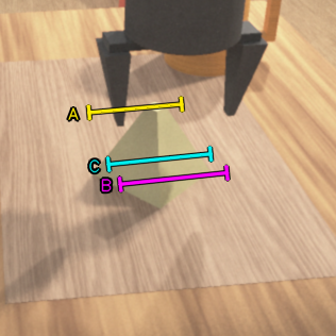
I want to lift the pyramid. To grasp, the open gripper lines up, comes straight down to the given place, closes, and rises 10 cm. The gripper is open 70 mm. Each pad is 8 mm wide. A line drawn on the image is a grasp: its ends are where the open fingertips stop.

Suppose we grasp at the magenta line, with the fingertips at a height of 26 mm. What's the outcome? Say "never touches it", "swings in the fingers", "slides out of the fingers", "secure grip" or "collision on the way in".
never touches it
